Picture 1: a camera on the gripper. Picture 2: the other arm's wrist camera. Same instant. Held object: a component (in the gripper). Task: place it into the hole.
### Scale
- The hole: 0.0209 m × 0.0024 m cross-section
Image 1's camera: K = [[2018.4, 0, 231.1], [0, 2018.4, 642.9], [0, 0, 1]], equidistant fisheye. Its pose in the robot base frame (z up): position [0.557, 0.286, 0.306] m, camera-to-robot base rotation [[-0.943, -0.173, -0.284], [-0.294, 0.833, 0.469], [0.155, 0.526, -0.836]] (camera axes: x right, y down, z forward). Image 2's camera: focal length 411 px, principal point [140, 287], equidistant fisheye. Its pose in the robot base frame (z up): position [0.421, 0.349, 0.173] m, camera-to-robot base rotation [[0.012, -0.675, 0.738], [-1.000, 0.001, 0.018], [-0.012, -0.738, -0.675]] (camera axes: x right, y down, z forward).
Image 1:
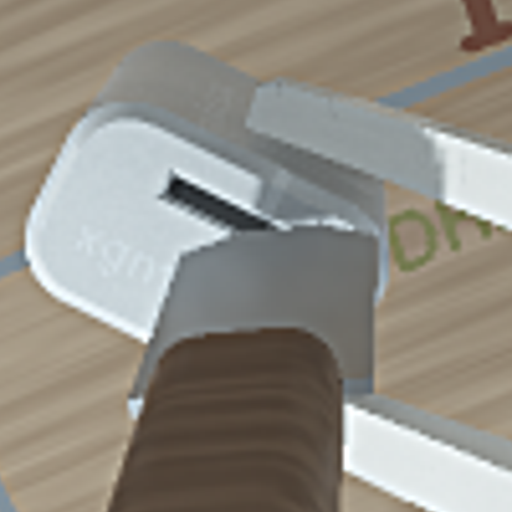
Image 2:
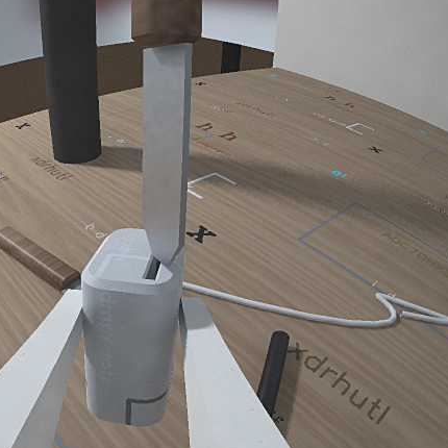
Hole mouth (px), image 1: [257, 229]
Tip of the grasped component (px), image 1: [283, 230]
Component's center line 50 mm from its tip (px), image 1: [251, 391]
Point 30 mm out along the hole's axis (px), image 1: [243, 306]
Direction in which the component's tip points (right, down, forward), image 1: [0.08, -0.45, 0.89]
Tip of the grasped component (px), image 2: [160, 260]
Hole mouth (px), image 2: [156, 259]
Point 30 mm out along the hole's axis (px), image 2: [163, 142]
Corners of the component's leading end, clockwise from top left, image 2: [152, 254], [154, 254], [169, 266], [166, 267]
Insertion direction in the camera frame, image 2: [-0.04, 0.87, 0.48]
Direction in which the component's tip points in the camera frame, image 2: [-0.01, 0.88, 0.47]
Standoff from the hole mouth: 0.10 cm
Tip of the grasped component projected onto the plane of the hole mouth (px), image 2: [160, 264]
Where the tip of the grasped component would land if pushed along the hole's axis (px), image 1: [283, 228]
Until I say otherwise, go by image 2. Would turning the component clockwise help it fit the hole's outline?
Yes.
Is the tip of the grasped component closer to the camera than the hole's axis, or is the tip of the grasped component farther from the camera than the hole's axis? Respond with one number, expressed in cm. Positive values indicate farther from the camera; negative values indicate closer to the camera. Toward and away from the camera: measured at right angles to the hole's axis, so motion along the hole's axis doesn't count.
-0.25
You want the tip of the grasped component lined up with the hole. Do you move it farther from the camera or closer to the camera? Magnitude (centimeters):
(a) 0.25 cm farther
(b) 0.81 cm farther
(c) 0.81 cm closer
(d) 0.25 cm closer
a
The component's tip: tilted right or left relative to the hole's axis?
Right
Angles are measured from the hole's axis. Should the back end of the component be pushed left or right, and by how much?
Right, 2°
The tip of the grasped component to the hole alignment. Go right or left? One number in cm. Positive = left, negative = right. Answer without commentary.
0.11
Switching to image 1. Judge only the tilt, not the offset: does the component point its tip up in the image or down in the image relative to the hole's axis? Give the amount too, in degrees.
Up, 2 degrees
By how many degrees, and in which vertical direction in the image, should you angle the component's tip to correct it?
2° down
